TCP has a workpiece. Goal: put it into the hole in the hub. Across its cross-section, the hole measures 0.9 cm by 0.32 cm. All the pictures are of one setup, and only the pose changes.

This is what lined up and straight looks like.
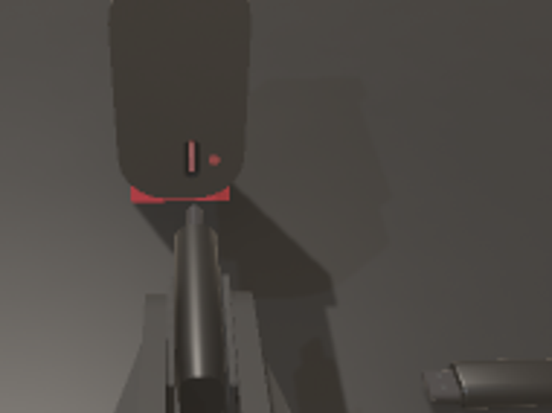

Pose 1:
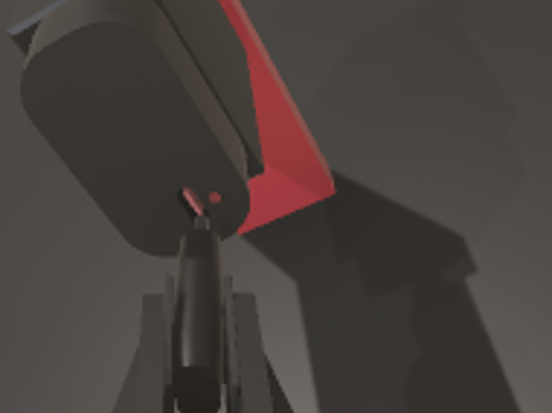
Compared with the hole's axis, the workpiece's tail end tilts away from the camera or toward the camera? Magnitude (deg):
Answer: toward, 5°
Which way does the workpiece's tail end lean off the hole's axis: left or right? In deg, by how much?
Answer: left, 3°
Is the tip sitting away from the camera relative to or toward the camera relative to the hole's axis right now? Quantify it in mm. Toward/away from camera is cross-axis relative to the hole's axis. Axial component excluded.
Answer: away, 4.1 mm
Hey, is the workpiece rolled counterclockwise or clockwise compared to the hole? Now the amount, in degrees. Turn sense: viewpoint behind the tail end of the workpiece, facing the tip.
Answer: clockwise, 23°
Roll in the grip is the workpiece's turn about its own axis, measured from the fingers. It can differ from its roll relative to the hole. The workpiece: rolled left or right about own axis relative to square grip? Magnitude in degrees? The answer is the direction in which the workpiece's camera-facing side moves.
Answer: left, 5°

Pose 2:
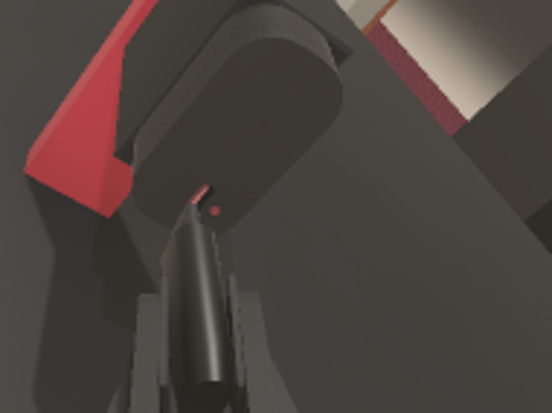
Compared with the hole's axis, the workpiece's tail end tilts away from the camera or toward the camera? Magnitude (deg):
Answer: away, 3°
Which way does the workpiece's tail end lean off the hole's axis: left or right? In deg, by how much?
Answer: right, 3°
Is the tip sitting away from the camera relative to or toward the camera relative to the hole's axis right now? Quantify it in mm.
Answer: toward, 11.4 mm
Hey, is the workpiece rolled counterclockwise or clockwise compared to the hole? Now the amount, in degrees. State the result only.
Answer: counterclockwise, 14°
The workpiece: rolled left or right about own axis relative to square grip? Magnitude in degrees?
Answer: right, 22°

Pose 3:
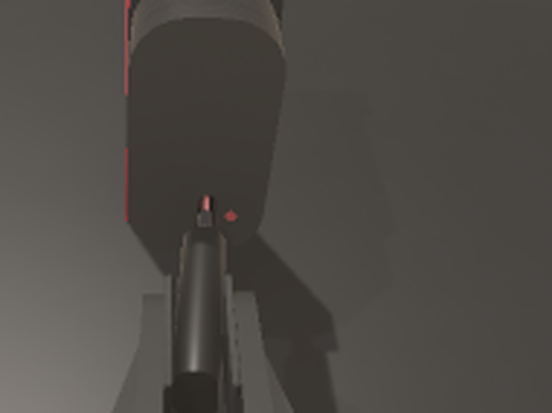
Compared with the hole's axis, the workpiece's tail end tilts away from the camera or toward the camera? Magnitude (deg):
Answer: toward, 5°
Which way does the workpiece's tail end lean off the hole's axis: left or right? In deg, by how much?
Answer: left, 3°
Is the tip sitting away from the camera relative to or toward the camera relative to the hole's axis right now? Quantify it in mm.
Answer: 0.0 mm
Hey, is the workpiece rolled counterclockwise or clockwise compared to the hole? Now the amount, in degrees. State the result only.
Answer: counterclockwise, 4°
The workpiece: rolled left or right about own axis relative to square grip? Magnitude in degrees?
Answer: 0°

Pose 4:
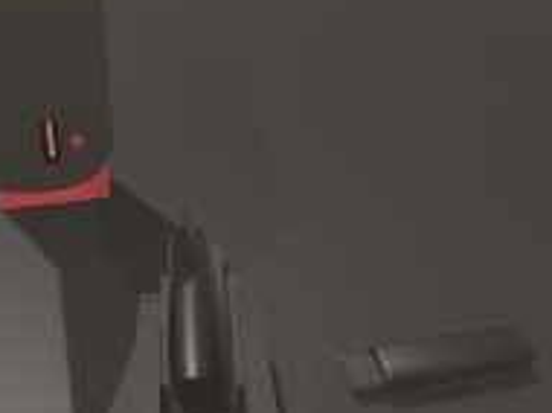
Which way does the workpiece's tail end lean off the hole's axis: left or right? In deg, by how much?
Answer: left, 10°
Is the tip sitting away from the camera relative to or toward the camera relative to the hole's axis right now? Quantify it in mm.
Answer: away, 20.4 mm
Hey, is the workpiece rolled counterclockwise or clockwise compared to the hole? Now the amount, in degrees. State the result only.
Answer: counterclockwise, 22°
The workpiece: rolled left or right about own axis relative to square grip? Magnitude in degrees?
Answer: left, 22°

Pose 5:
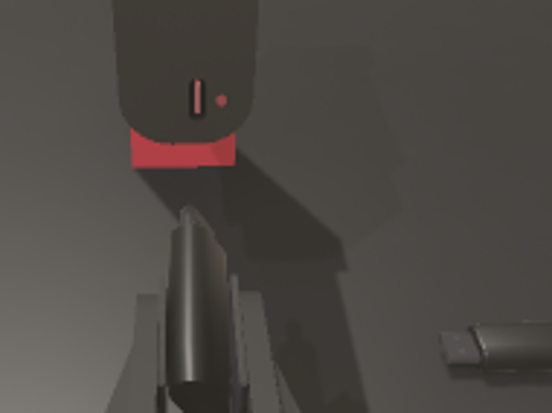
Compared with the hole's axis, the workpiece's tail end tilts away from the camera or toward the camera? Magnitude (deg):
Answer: away, 2°
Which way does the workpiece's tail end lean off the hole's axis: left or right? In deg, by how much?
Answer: left, 1°
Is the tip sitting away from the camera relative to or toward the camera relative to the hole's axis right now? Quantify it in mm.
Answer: away, 13.1 mm
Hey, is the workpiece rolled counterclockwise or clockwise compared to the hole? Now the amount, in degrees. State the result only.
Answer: counterclockwise, 31°
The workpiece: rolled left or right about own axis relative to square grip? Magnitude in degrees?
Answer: left, 31°

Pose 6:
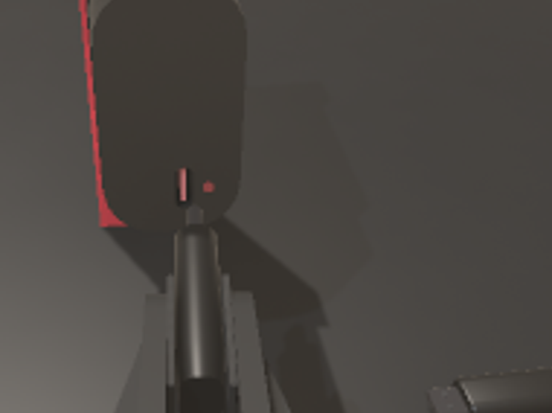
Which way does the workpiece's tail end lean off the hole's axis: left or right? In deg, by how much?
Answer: left, 6°
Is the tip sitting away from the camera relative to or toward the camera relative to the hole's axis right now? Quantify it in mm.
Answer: away, 3.0 mm
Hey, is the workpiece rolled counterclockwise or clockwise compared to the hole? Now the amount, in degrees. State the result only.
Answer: 0°
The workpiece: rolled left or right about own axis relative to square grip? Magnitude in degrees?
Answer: 0°

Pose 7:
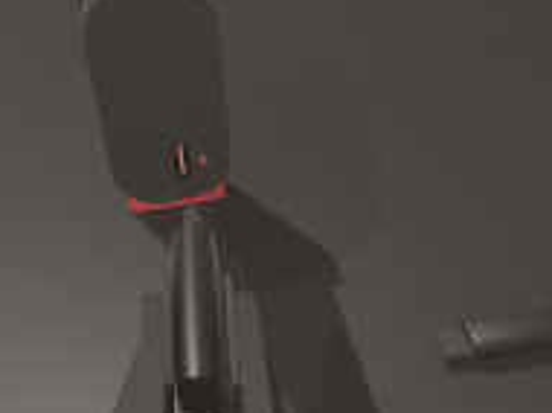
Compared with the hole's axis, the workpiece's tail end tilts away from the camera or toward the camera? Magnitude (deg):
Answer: 0°
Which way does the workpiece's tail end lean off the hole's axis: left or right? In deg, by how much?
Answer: left, 5°
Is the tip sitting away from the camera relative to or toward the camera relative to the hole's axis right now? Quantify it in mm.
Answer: toward, 3.5 mm
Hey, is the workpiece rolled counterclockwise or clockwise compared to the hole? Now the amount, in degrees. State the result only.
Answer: counterclockwise, 3°
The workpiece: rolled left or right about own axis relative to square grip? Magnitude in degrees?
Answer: left, 9°
